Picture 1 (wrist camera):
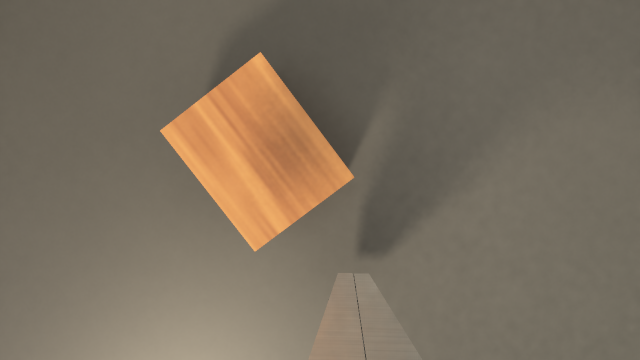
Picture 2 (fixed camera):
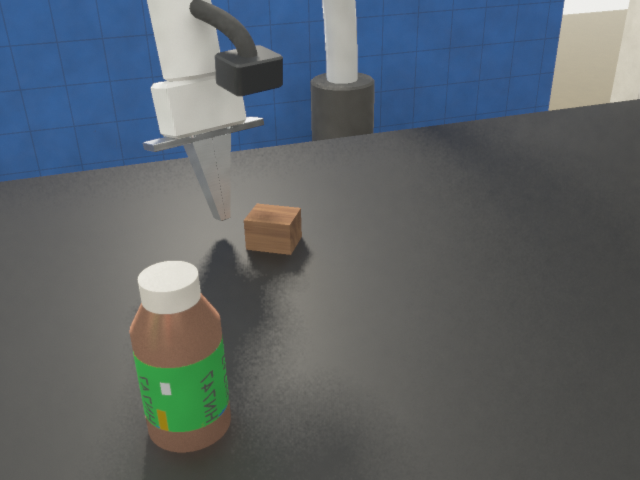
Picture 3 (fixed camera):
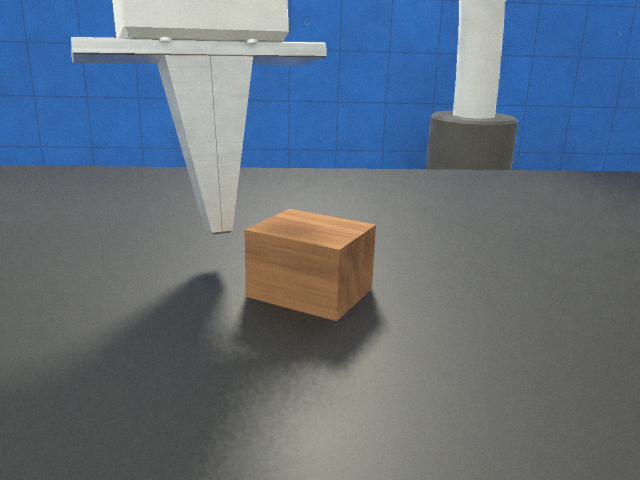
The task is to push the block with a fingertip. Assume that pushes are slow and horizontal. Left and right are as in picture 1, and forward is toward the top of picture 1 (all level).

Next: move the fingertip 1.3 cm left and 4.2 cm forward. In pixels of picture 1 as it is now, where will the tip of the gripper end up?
(306, 148)

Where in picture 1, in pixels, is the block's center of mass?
(264, 152)

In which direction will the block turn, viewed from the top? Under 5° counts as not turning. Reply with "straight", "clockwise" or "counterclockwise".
counterclockwise

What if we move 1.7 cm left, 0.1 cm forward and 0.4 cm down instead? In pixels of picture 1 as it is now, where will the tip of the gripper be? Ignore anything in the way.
(293, 285)
